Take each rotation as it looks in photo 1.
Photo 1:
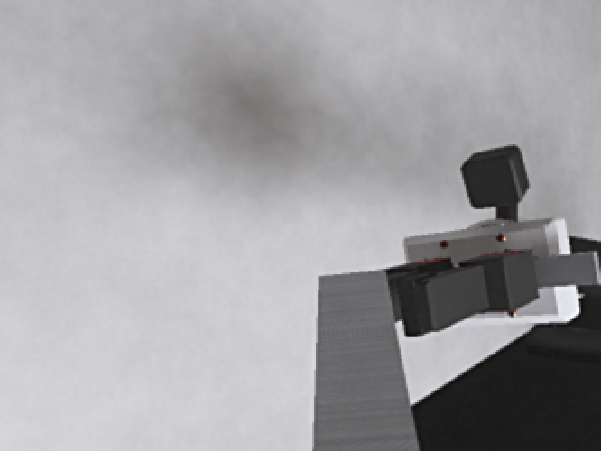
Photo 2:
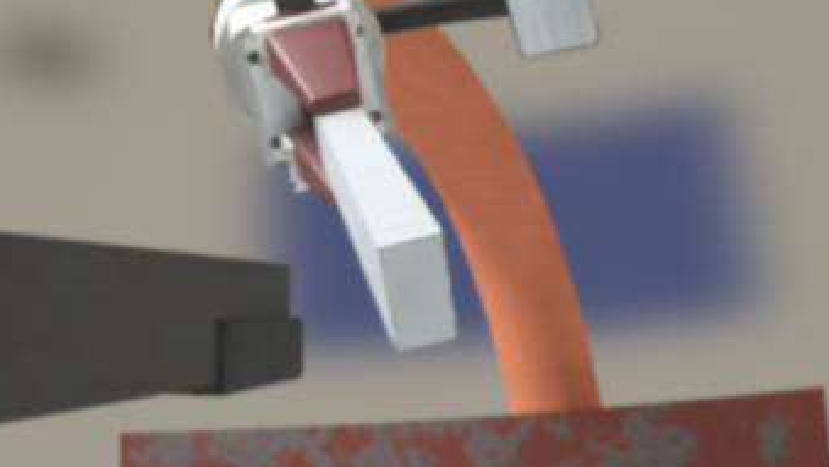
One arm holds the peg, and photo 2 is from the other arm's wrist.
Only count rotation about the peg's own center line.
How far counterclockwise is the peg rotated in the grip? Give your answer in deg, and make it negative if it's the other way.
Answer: 2
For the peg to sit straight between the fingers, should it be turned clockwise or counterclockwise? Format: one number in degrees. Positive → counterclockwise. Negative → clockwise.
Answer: -2
